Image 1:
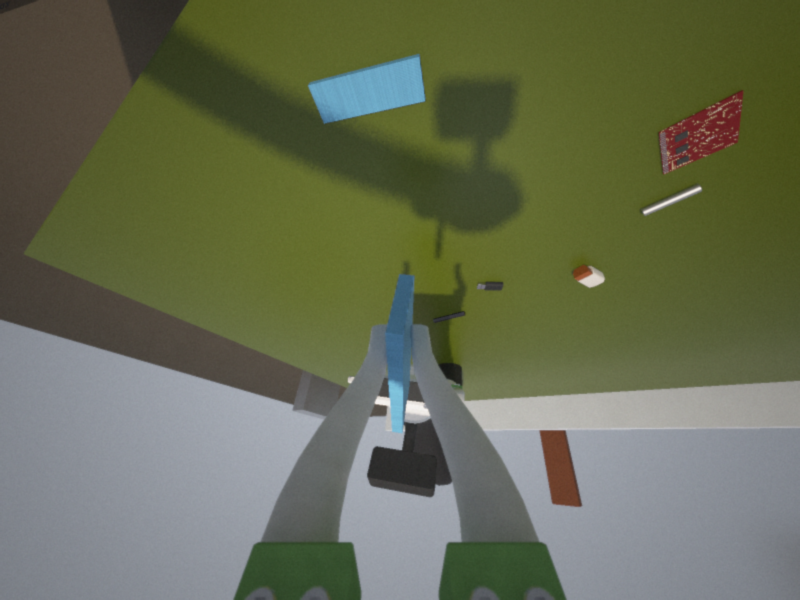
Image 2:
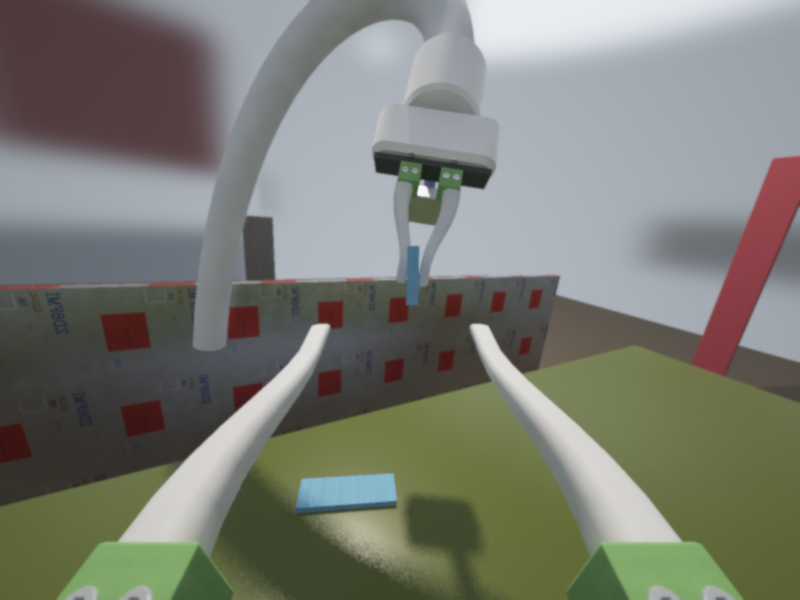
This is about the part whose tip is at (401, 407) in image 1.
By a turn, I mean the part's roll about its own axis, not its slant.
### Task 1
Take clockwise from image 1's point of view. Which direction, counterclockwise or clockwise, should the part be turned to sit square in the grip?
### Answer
Counterclockwise

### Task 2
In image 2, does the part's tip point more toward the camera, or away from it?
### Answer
Toward
